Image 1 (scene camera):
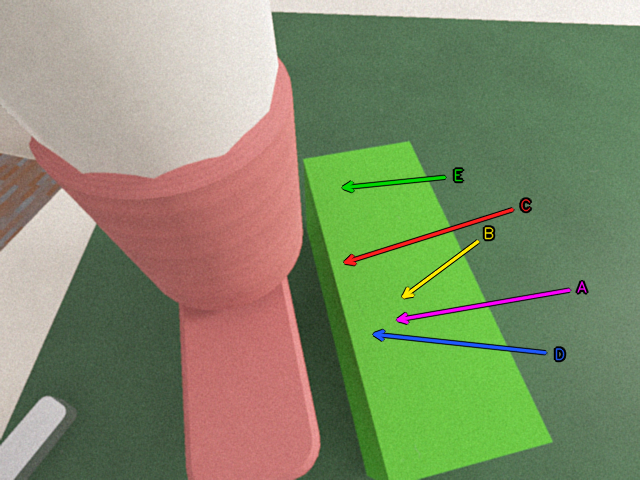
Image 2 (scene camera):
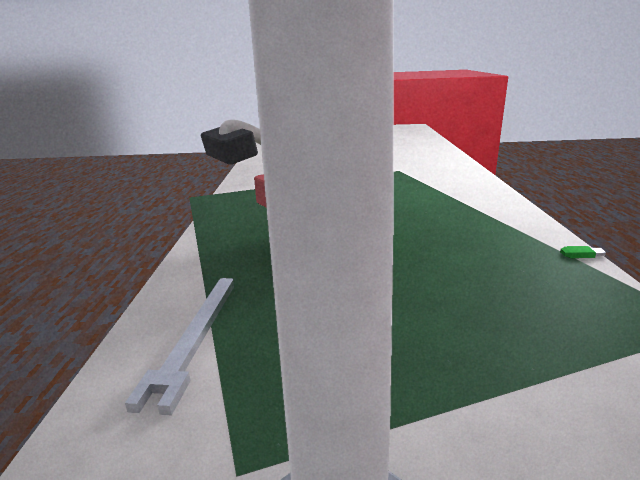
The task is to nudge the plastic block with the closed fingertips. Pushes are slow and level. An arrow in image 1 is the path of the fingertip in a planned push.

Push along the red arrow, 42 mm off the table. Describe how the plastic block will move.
It slides, and turns counterclockwise by about 30° (seen from above).
